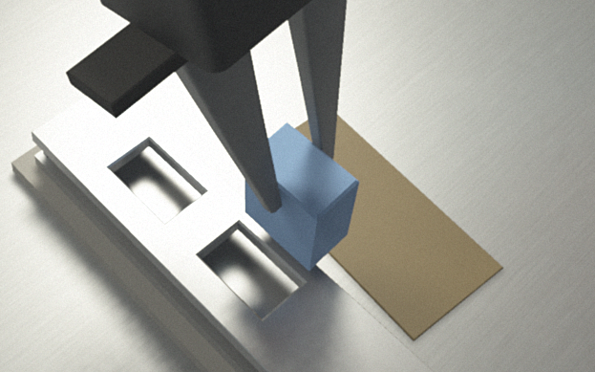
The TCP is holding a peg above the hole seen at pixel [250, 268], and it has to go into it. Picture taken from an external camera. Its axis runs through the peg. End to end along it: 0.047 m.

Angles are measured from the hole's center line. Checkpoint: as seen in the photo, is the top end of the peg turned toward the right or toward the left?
left
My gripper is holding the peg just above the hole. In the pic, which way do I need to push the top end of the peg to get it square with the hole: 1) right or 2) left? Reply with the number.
1
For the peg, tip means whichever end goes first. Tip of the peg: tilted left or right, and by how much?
Right by 4°
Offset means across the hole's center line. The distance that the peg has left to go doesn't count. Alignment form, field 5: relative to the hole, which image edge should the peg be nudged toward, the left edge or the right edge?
Left edge
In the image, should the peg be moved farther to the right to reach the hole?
No
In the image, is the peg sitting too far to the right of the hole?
Yes
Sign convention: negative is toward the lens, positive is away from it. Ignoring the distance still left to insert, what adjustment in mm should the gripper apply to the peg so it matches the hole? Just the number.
-17.2
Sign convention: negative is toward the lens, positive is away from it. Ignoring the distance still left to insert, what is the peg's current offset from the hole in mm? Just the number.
17.2
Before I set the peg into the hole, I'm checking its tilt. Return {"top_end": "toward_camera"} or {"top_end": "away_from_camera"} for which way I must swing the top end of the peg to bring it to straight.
{"top_end": "away_from_camera"}
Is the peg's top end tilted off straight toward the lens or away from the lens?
Toward the lens, 6 degrees.
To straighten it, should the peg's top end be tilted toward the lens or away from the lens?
Away from the lens, 6 degrees.
